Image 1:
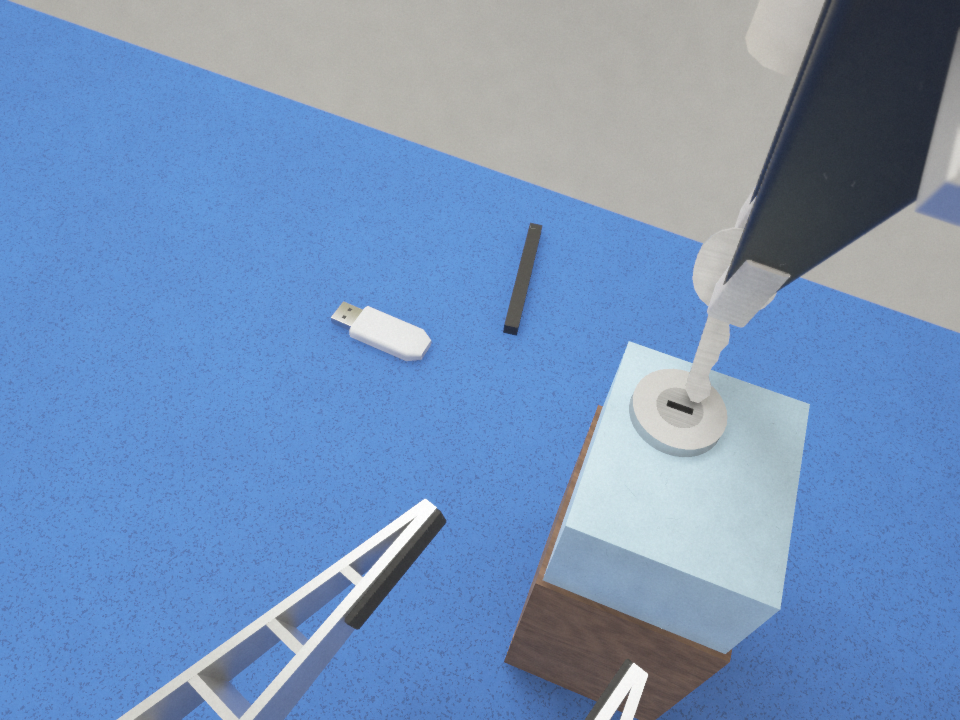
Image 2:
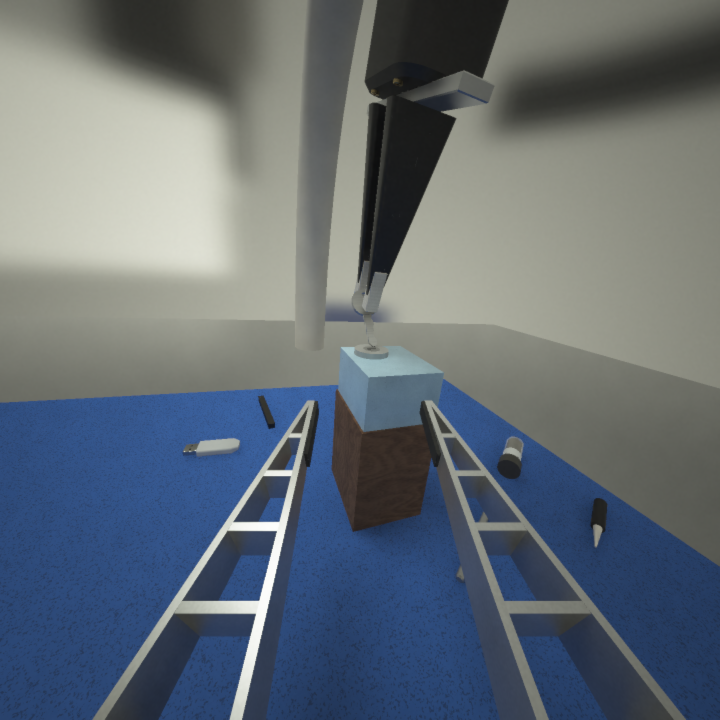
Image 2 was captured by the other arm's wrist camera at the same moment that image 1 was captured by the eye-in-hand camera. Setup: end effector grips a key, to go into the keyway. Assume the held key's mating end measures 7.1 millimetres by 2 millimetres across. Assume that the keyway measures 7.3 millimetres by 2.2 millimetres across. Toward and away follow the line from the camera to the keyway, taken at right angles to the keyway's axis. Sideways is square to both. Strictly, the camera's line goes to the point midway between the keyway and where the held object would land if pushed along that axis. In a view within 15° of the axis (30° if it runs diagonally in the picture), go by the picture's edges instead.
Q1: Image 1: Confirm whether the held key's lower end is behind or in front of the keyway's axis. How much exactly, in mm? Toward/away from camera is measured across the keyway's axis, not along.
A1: 4 mm behind

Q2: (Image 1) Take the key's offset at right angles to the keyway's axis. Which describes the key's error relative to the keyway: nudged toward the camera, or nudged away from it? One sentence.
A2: It's nudged away from the camera.

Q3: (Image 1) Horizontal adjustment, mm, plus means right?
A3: -3 mm

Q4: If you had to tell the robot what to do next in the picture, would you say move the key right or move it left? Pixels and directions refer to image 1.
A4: I'd say move it left.

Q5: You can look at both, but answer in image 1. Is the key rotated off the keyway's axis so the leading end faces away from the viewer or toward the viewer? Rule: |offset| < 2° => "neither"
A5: toward

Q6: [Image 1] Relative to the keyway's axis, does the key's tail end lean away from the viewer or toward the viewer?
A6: away
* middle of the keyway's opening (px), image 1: (679, 407)
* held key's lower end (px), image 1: (694, 400)
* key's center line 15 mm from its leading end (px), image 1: (711, 350)
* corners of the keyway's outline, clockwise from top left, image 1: (667, 399), (693, 409), (692, 415), (666, 406)
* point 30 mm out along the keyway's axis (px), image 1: (716, 340)
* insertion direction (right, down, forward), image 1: [-0.08, 0.59, 0.80]
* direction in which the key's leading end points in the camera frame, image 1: [-0.20, 0.92, 0.34]
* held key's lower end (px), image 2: (373, 346)
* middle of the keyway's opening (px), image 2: (371, 348)
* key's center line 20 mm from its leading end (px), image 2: (369, 322)
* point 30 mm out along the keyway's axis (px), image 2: (375, 309)
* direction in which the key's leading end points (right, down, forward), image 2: [0.18, 0.96, -0.21]
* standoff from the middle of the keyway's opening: 1 mm
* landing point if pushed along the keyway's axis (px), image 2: (373, 347)
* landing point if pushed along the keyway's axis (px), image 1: (693, 402)

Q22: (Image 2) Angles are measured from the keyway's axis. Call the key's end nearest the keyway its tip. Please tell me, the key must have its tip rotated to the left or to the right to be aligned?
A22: To the left.

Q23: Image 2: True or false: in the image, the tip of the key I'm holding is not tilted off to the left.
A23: True
